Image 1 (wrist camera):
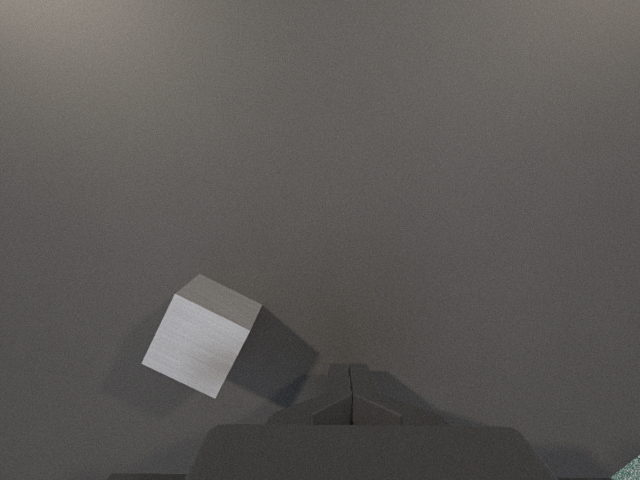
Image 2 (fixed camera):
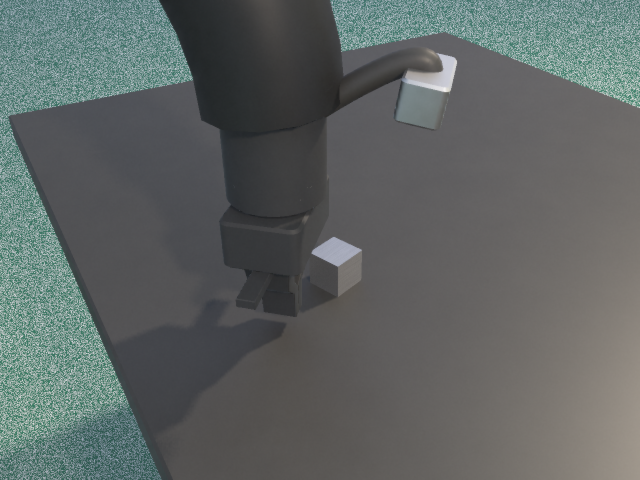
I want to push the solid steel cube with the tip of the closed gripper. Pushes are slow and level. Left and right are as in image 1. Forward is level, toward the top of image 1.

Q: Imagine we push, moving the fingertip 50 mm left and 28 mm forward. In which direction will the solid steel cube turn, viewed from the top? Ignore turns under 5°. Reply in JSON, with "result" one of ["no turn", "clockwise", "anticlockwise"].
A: {"result": "anticlockwise"}

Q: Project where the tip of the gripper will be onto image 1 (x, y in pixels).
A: (210, 319)

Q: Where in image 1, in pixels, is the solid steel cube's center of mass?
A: (206, 331)

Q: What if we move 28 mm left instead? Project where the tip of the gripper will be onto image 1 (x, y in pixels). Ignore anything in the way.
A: (271, 392)

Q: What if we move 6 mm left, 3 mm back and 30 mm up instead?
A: (335, 454)

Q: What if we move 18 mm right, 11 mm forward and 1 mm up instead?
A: (399, 365)

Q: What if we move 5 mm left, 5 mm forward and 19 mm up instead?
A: (336, 408)
